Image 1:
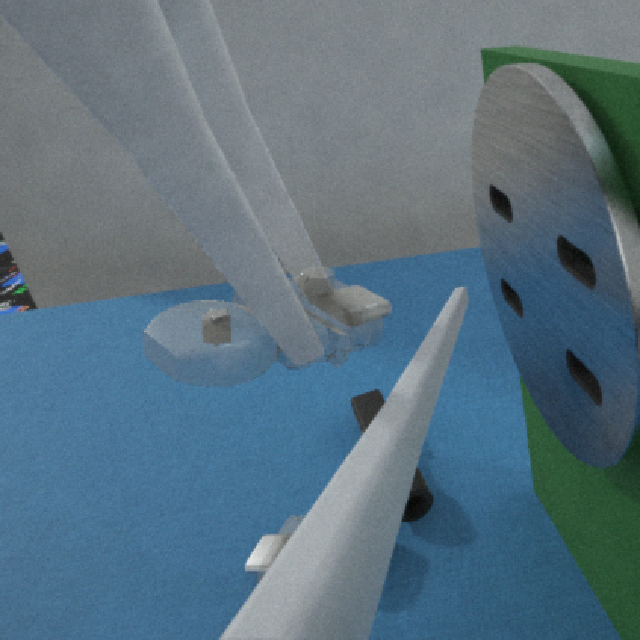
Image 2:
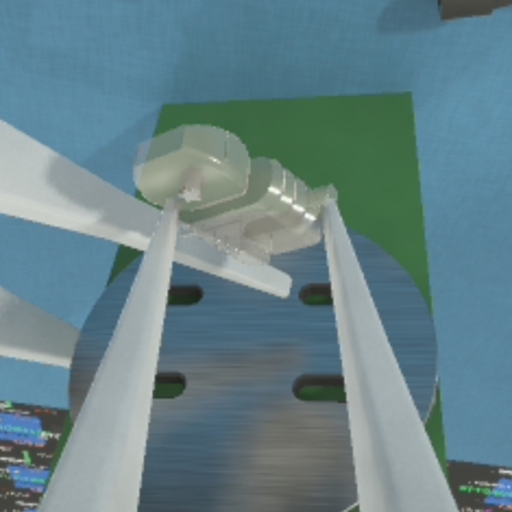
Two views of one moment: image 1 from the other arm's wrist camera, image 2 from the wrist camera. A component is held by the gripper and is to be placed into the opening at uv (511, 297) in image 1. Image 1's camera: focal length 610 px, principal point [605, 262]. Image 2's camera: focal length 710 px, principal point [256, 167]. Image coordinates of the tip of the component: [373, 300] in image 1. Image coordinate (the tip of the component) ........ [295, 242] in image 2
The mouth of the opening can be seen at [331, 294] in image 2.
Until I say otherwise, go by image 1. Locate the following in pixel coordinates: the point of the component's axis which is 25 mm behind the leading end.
[298, 319]
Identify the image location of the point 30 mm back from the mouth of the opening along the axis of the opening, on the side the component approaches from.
[431, 319]
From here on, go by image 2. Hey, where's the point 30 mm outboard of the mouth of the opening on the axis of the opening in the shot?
[325, 240]
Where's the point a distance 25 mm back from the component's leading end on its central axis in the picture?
[245, 206]
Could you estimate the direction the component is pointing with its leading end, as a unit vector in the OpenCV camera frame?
[0.60, 0.46, 0.65]
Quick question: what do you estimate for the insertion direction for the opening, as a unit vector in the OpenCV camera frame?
[0.14, 0.72, 0.68]
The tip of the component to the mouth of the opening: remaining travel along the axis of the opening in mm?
48.2 mm
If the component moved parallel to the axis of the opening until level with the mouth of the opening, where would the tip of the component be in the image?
[309, 331]
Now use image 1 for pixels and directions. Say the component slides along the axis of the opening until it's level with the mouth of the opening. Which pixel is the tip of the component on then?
[514, 265]
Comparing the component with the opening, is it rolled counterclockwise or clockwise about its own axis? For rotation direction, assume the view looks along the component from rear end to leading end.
Clockwise
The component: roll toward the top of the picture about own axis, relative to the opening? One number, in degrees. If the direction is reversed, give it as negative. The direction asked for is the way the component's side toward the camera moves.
-4
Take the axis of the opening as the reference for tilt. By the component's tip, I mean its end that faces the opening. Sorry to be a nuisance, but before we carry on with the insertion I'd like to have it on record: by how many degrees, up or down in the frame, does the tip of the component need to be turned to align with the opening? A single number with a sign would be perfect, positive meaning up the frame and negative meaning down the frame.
-2°
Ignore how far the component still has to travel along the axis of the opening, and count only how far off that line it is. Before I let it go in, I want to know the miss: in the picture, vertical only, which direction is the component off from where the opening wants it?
Up
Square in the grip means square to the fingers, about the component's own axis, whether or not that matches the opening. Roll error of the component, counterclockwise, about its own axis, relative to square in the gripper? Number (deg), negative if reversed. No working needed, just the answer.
-6
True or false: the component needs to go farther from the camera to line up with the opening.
True
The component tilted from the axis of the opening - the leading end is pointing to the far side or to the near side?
Far side
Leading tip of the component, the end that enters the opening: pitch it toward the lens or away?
Toward the lens
